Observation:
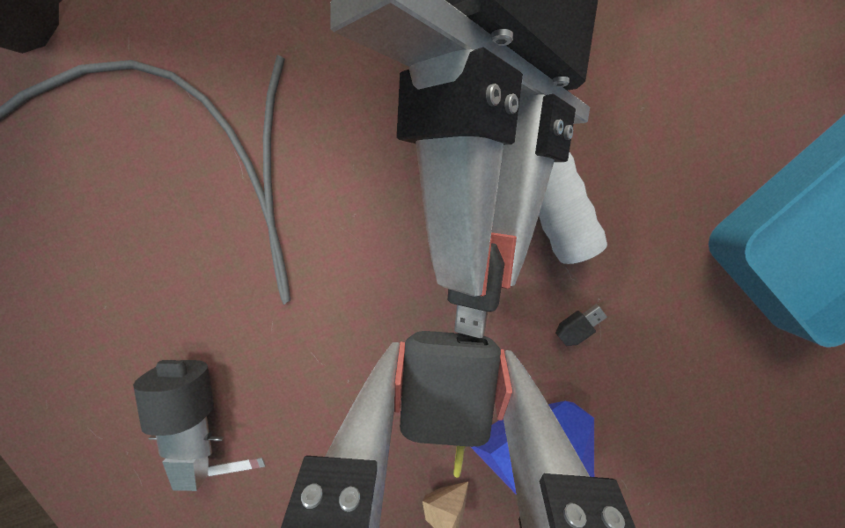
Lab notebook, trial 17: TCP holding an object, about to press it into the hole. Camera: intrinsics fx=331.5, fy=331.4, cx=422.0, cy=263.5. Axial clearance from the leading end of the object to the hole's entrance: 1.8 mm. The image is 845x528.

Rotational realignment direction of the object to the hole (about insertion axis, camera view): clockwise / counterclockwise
counterclockwise

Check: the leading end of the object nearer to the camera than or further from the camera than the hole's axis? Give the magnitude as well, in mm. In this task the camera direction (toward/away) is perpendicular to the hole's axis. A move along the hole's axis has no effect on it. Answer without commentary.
Further, 2.7 mm

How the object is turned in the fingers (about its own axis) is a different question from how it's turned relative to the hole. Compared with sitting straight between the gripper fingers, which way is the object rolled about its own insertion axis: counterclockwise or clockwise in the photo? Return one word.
counterclockwise

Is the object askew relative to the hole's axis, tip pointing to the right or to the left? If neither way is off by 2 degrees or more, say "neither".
neither

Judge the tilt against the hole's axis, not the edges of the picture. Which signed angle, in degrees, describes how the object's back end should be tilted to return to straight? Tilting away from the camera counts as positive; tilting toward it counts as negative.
+6°

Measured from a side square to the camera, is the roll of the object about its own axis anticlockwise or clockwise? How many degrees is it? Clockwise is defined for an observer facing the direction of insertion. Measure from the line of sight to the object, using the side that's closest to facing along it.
Clockwise, 12 degrees
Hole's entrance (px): [472, 340]
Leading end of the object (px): [469, 332]
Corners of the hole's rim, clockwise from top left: [456, 336], [486, 338], [489, 345], [457, 343]
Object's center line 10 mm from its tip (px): [472, 305]
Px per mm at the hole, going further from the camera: 1.2
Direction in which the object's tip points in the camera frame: [-0.06, 0.95, 0.30]
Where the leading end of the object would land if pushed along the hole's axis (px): [468, 337]
